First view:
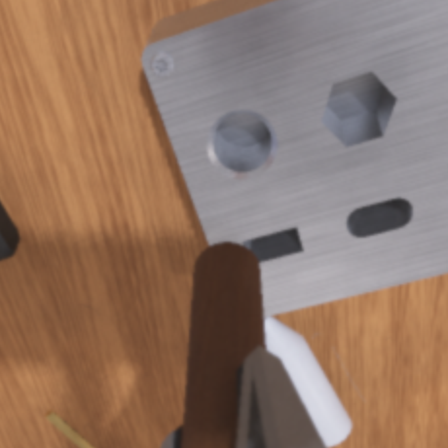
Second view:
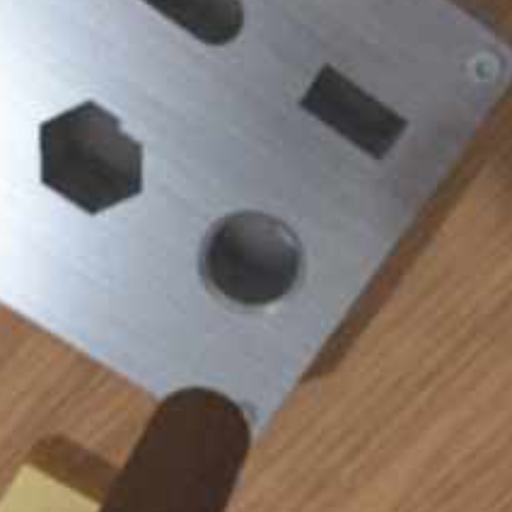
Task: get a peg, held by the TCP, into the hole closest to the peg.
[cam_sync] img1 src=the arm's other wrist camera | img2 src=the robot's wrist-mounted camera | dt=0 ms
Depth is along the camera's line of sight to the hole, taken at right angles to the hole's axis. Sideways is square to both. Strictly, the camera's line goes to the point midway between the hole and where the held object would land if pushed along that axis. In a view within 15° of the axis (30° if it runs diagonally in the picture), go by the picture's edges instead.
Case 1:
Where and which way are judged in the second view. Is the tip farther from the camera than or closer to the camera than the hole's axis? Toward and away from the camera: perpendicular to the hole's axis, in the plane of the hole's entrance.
Farther

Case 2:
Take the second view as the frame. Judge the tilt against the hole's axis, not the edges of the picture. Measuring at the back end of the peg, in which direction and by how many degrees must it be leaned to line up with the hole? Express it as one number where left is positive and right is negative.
-3°

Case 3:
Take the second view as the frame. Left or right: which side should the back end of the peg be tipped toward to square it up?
Right

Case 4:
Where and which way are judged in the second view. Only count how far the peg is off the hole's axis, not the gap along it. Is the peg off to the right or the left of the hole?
It's off to the right.
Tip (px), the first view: [226, 272]
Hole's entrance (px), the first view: [242, 145]
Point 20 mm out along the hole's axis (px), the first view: [240, 174]
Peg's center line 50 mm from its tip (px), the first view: [227, 421]
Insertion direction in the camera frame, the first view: [0.04, -0.67, 0.74]
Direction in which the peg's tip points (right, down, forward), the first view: [0.00, -0.64, 0.77]
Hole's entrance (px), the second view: [252, 264]
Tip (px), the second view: [200, 433]
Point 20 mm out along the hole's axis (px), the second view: [240, 299]
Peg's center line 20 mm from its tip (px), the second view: [172, 493]
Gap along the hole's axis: 73 mm
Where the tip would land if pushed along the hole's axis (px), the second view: [252, 275]
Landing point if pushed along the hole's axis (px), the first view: [236, 141]

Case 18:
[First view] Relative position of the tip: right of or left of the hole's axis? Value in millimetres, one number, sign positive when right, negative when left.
-2
